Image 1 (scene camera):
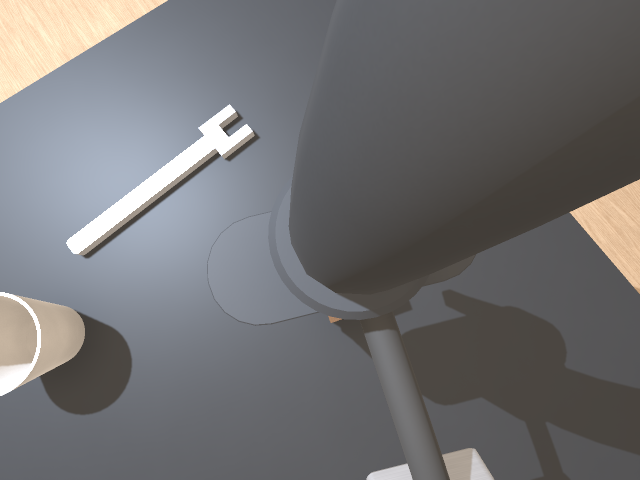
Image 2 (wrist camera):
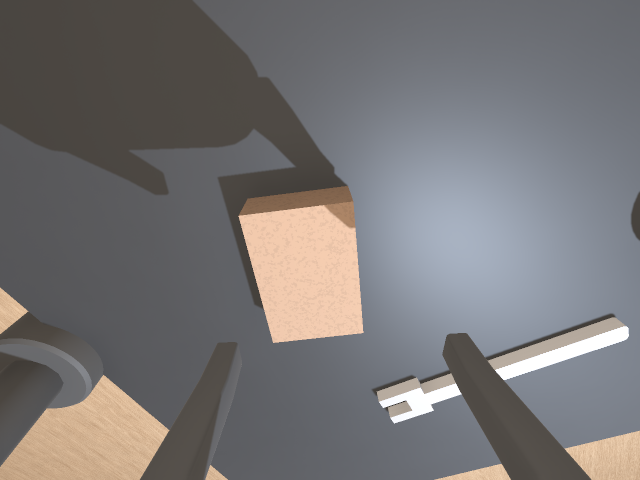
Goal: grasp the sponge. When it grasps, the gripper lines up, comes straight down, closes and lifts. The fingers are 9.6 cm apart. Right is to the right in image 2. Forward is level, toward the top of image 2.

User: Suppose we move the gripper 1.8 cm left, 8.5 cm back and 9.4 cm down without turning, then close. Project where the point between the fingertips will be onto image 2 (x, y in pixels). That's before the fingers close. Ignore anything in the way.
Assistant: [309, 333]

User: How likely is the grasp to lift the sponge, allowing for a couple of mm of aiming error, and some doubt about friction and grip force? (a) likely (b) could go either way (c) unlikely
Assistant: c
